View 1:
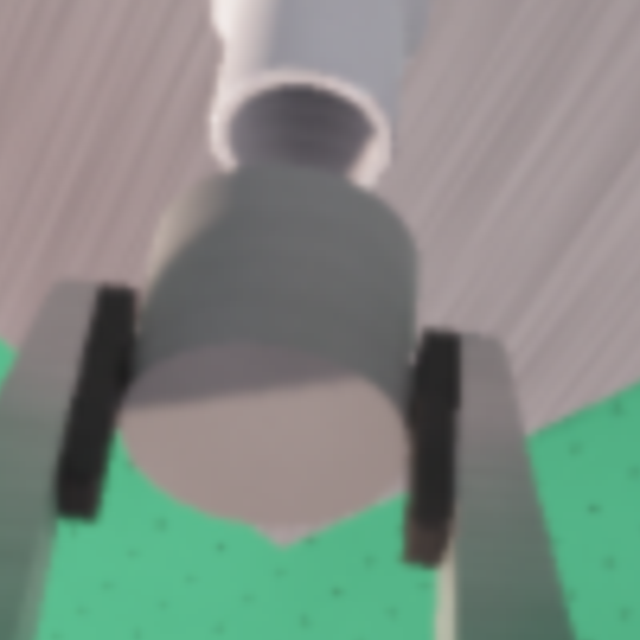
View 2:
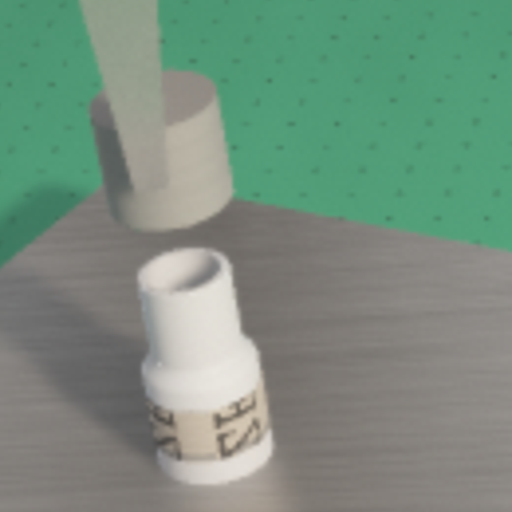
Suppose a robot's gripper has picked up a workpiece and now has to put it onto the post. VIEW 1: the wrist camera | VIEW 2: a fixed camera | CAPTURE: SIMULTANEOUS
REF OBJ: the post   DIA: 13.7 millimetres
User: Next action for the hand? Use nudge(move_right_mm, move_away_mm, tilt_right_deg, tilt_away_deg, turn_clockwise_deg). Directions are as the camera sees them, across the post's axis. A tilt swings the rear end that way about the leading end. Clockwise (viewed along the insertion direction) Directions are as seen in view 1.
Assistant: nudge(0.0, -0.2, 0, 0, 0)
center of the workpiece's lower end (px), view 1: (286, 258)
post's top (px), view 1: (302, 141)
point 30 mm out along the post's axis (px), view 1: (259, 463)
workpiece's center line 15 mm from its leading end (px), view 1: (264, 425)
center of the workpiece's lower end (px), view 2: (171, 199)
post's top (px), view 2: (182, 271)
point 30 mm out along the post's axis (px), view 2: (149, 87)
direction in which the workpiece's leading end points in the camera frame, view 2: [0.15, 0.82, 0.55]
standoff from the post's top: 12 mm
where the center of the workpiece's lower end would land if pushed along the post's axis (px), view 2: (184, 270)
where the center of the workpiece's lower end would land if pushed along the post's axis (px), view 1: (302, 143)
